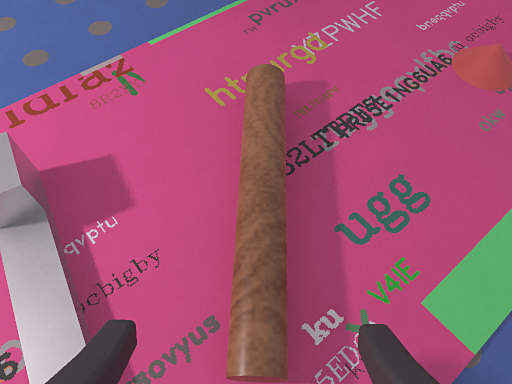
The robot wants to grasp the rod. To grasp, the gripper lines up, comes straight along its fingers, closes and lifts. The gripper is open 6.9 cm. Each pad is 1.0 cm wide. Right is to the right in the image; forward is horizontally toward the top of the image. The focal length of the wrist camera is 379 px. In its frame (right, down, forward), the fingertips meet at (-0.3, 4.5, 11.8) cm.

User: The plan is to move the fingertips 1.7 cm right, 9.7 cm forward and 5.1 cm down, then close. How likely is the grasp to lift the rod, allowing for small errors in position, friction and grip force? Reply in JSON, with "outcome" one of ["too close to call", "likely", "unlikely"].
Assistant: {"outcome": "too close to call"}
